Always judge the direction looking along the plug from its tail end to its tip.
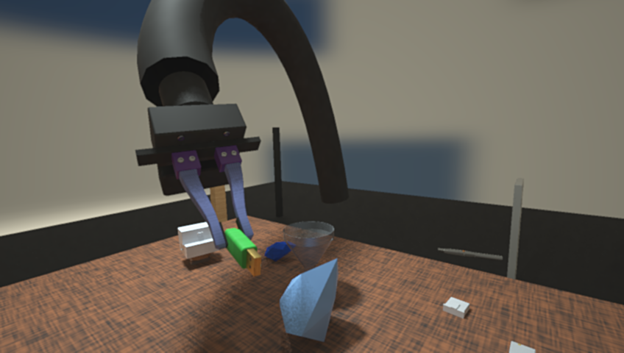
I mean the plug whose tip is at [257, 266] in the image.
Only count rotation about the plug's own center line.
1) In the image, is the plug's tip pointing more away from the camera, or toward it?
Toward
